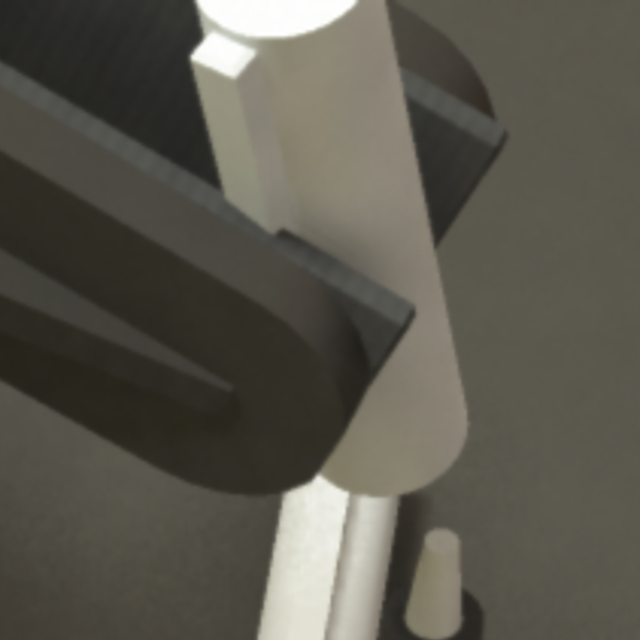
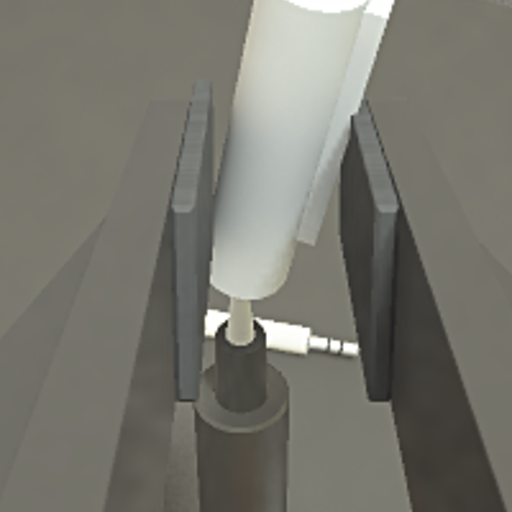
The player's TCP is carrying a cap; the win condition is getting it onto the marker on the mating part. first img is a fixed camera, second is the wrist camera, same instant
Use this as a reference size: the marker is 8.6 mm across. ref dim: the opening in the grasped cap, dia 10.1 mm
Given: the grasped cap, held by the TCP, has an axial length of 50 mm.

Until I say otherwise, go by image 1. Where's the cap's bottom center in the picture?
[386, 432]
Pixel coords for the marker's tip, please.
[441, 541]
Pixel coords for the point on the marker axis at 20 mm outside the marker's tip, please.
[462, 355]
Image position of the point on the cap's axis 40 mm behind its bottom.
[306, 72]
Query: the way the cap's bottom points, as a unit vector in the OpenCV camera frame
[0.18, 0.52, 0.83]
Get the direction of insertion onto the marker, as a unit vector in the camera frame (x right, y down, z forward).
[-0.02, 0.61, 0.79]
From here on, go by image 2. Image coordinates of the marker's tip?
[239, 294]
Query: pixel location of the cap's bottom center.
[244, 264]
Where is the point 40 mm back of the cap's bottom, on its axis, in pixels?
[299, 48]
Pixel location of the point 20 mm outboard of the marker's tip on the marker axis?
[238, 189]
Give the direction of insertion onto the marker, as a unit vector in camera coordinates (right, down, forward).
[0.00, 0.77, 0.64]
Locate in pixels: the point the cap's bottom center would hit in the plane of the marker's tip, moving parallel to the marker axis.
[245, 318]
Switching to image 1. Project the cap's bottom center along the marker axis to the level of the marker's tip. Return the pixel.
[377, 529]
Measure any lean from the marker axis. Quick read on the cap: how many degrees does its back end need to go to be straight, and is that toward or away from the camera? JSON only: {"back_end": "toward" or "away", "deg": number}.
{"back_end": "away", "deg": 7}
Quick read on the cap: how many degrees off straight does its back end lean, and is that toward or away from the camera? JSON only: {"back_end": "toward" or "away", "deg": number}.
{"back_end": "toward", "deg": 7}
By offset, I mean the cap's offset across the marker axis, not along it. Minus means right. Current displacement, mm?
4.8 mm
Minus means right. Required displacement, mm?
-4.8 mm
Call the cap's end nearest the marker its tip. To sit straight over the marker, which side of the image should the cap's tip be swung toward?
Left
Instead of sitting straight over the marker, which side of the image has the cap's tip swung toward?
Right
